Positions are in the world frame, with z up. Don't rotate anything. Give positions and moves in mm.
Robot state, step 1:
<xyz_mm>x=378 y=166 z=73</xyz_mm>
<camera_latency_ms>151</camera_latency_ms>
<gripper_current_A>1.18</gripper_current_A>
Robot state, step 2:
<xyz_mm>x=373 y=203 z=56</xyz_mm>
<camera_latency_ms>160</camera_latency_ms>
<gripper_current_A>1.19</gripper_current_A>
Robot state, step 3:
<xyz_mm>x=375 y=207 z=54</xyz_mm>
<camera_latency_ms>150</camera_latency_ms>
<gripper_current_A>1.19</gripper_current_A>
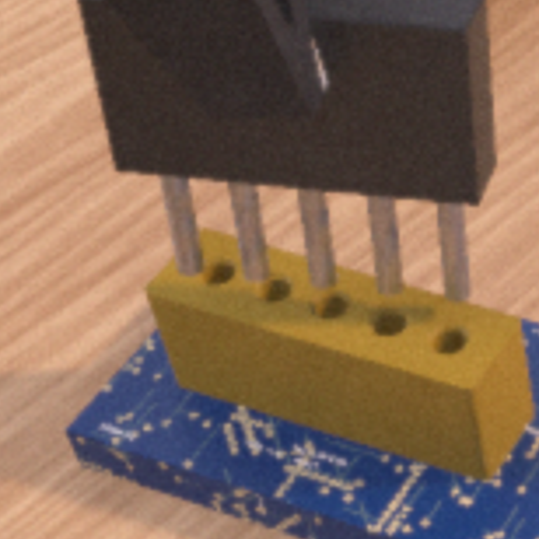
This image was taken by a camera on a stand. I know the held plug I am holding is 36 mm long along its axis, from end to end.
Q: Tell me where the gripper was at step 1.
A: x=378 y=166 z=73

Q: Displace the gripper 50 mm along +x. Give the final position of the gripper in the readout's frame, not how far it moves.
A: x=425 y=207 z=54
